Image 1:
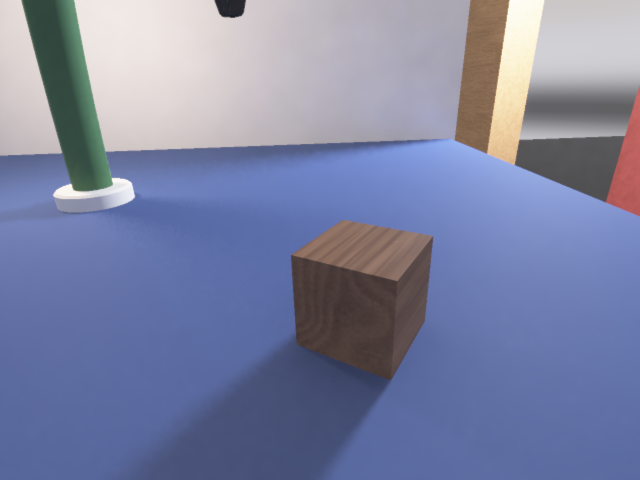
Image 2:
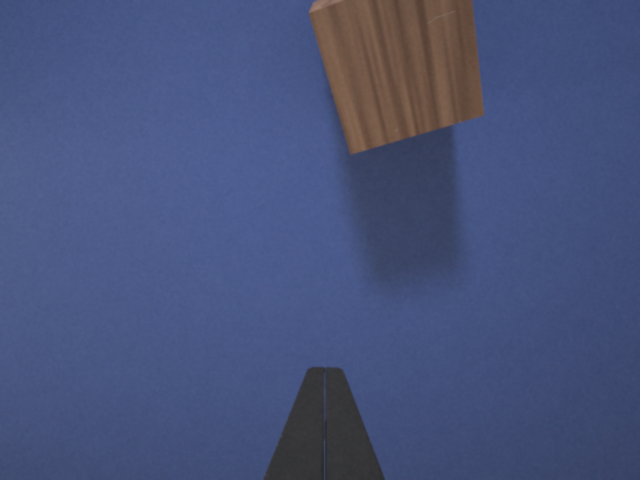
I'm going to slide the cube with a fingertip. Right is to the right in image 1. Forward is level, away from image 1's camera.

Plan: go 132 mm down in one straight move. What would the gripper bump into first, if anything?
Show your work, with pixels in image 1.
Path of the gripper's tip: (231, 16) to (260, 293)
Height above the table: 168 mm to 36 mm
Nothing is in the way.
Answer: Nothing
